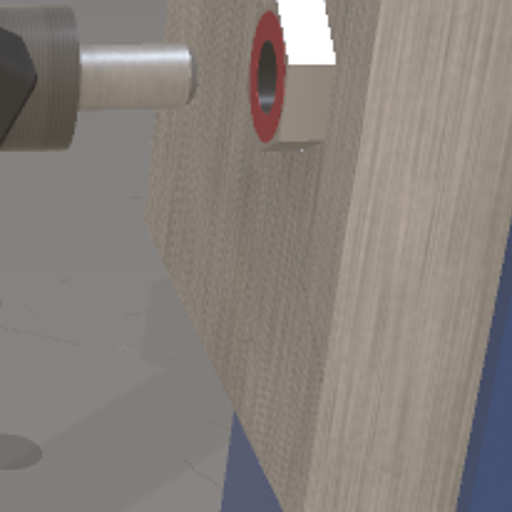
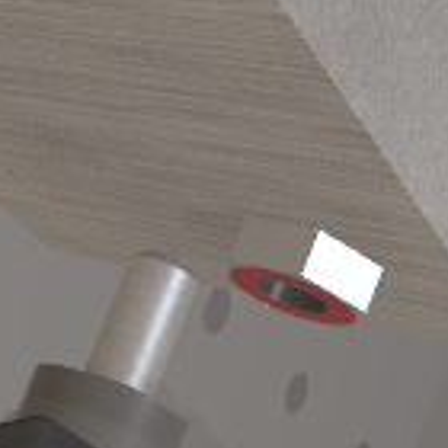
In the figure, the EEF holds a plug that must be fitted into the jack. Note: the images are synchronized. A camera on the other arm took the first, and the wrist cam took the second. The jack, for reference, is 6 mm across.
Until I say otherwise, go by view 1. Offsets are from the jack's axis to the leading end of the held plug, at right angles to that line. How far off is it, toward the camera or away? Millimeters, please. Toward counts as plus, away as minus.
-12.4 mm
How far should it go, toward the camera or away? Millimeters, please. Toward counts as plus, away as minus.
+12.4 mm
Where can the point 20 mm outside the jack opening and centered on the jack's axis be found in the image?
(24, 83)
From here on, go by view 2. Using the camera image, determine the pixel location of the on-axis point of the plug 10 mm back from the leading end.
(117, 385)
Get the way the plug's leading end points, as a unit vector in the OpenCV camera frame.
[0.38, -0.92, 0.06]
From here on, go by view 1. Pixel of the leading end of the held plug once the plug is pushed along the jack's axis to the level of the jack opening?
(228, 74)
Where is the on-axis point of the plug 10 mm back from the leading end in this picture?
(77, 77)
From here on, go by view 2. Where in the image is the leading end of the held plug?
(167, 262)
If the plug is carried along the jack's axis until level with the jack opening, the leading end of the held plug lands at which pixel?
(183, 224)
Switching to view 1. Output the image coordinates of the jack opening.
(267, 77)
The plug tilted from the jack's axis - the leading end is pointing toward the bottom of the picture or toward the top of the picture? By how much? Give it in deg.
0 degrees
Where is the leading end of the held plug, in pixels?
(192, 75)
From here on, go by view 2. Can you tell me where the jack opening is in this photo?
(292, 296)
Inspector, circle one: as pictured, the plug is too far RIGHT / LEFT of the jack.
Left
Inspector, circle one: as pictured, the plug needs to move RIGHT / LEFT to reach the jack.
Right
